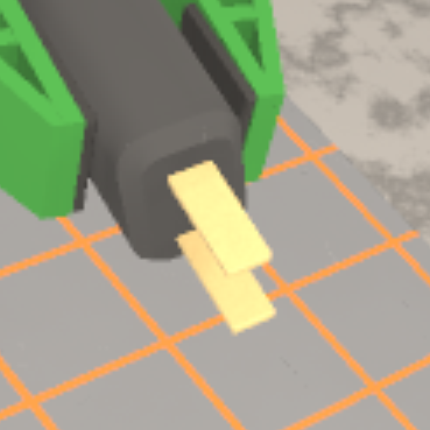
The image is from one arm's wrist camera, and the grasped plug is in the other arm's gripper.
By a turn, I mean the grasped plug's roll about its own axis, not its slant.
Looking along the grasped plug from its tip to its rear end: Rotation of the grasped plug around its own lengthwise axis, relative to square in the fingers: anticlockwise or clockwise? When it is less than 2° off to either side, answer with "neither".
anticlockwise
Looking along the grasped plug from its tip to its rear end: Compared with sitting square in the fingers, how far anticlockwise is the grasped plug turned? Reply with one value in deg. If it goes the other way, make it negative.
16
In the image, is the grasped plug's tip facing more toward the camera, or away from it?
toward
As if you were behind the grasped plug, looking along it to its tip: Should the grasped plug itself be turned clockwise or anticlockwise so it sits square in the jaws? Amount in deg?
anticlockwise, 16°
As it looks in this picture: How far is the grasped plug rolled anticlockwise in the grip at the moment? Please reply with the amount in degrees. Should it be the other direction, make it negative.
16
